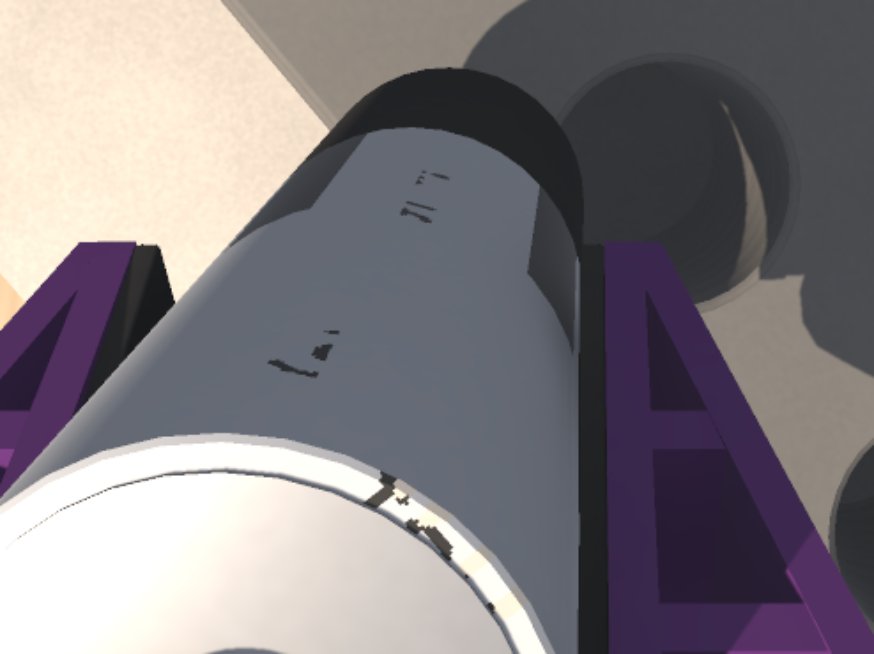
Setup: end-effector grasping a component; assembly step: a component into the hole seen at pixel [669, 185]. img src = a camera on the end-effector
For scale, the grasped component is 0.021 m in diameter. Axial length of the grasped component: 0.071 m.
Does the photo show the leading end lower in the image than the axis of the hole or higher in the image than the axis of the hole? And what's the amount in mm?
Higher, 0.6 mm
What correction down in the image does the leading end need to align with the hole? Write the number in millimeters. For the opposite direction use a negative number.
+0.6
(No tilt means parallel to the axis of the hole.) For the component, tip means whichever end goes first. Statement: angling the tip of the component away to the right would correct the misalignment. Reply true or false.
false
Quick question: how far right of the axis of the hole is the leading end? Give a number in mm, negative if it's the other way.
-19.3
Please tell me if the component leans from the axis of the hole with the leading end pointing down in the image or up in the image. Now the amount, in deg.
Up, 8°
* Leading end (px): (450, 198)
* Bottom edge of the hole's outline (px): (669, 309)
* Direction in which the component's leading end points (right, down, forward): [0.00, -0.14, 0.99]
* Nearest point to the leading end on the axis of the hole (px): (693, 203)
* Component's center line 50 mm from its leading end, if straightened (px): (434, 328)
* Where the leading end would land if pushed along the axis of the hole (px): (452, 180)
